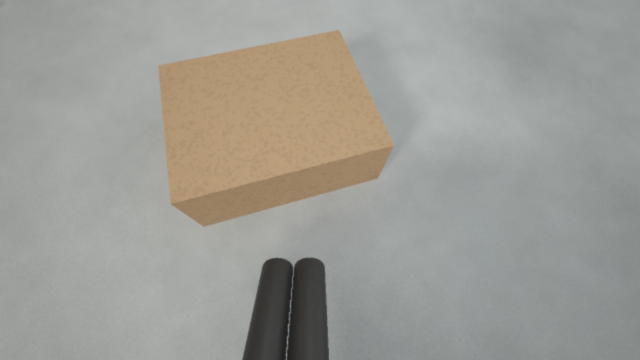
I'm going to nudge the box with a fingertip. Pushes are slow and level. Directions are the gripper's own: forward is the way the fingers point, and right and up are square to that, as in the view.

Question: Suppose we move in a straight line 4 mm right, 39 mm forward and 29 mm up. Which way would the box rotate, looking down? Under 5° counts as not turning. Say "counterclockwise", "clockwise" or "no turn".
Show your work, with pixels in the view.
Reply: The push goes from [293, 266] to [307, 148].
In the view, it goes mostly up.
The center of mass is at [273, 125].
The push's line passes right of the center of mass.
Pushing up, right of the center of mass, turns it counterclockwise.
Answer: counterclockwise
